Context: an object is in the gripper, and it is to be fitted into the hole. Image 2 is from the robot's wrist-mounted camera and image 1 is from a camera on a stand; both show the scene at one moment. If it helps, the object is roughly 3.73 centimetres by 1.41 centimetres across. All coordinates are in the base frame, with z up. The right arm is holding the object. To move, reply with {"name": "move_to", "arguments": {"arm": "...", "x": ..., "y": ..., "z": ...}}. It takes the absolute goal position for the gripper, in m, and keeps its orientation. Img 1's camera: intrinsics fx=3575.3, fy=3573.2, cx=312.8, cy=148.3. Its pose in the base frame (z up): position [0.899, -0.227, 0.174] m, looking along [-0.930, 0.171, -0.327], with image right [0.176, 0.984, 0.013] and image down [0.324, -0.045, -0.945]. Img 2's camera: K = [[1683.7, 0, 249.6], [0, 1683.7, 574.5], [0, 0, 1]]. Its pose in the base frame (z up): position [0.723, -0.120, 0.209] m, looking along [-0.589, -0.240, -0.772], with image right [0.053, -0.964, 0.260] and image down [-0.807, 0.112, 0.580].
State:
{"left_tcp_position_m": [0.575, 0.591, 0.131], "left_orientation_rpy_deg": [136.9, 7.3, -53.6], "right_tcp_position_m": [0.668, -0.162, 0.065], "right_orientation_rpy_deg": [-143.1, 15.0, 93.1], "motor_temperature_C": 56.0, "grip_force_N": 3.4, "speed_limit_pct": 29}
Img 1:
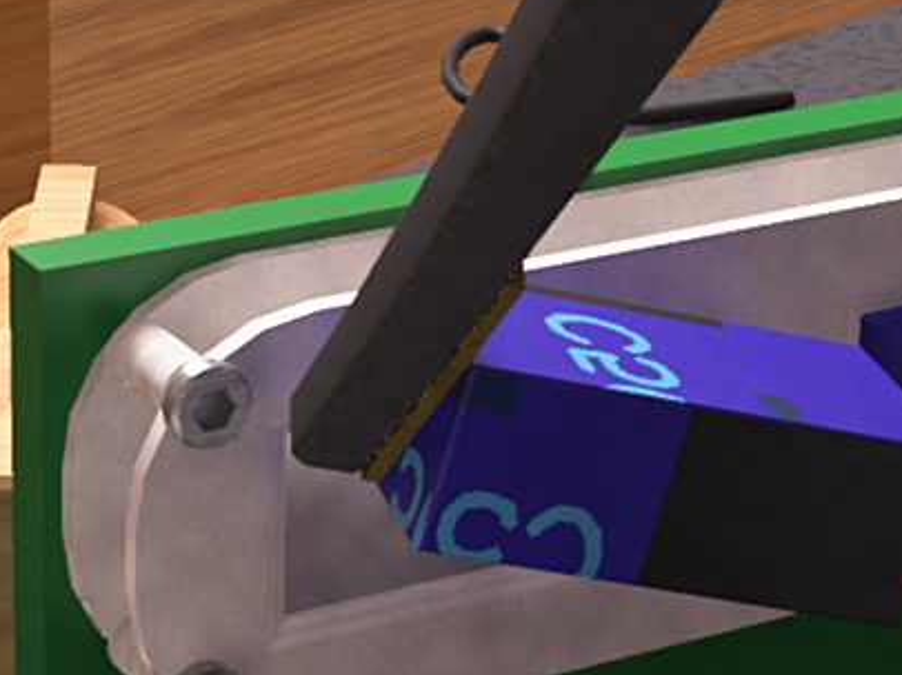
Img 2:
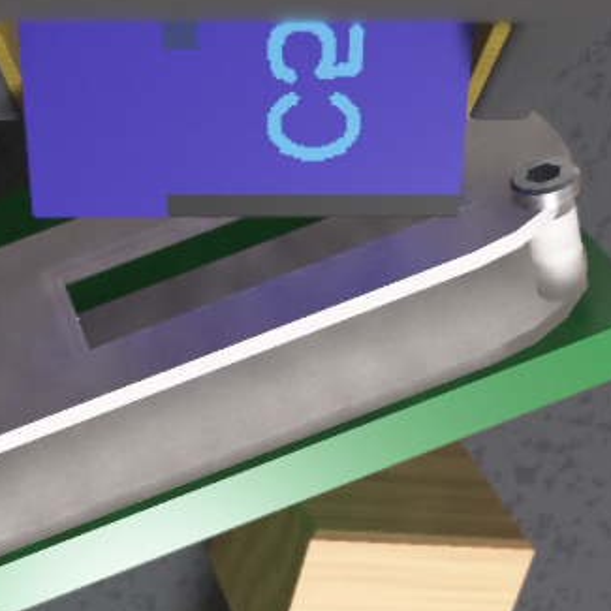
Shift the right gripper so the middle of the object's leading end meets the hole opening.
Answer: {"name": "move_to", "arguments": {"arm": "right", "x": 0.657, "y": -0.167, "z": 0.053}}

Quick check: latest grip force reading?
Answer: 3.4 N
